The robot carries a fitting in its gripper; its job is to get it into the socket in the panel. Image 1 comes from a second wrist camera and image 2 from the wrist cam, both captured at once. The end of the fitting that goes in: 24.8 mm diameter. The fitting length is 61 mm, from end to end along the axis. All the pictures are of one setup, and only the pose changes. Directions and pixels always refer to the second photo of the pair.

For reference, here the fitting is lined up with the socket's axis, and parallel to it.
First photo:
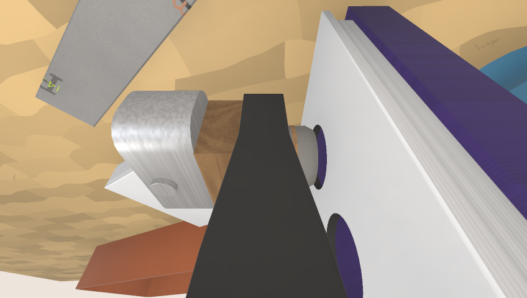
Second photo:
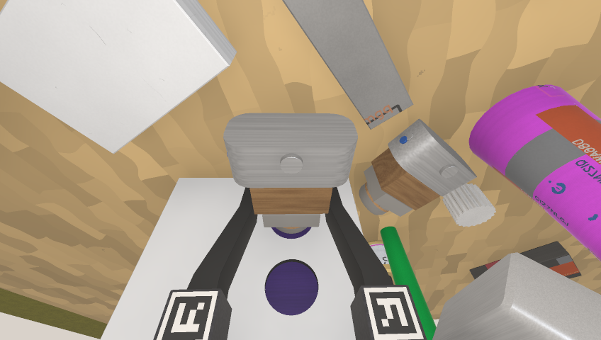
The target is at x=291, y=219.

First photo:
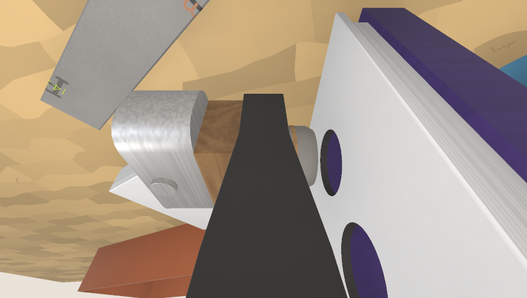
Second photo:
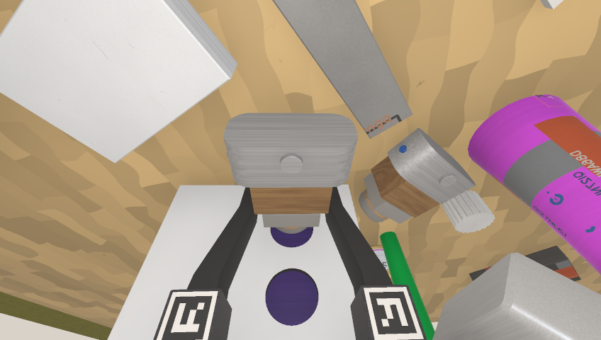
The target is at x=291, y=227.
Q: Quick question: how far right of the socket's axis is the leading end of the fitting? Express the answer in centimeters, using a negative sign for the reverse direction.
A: 0.0
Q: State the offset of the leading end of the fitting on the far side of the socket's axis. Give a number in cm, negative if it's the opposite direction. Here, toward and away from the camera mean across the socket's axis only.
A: 0.3
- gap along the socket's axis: 0.7 cm

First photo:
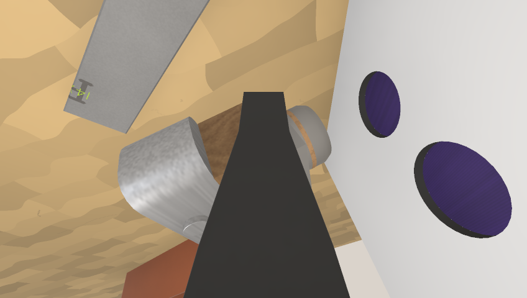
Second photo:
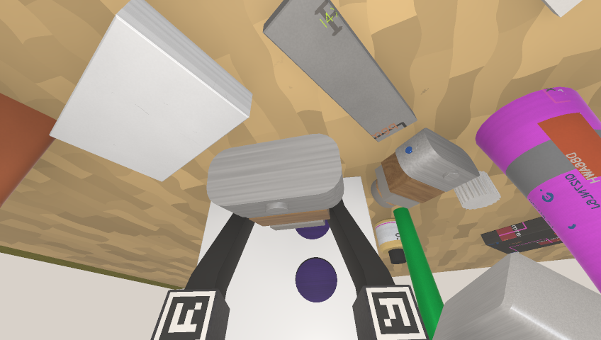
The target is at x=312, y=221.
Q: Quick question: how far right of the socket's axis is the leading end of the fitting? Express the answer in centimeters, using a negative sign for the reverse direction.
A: -0.5
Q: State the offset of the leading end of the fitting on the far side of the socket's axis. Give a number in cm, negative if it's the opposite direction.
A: -0.1
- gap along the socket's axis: 2.5 cm

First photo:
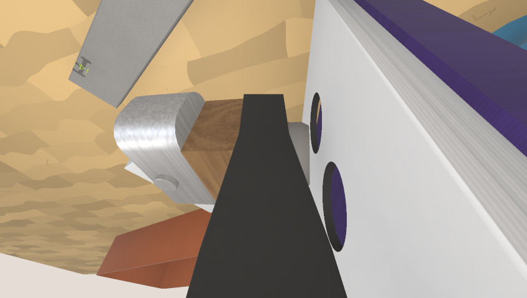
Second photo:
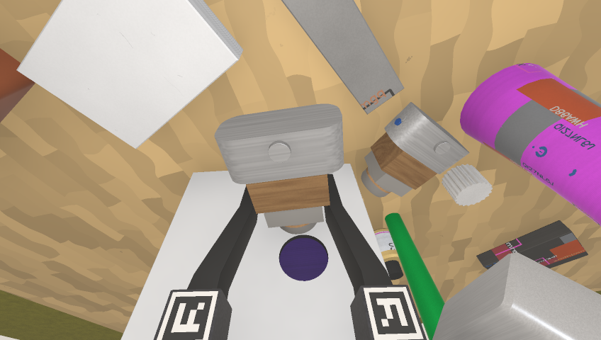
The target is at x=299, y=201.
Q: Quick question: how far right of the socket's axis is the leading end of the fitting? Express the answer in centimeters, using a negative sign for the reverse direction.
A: -0.1
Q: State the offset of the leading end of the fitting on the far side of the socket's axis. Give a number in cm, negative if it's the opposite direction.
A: -1.6
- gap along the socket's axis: 0.4 cm
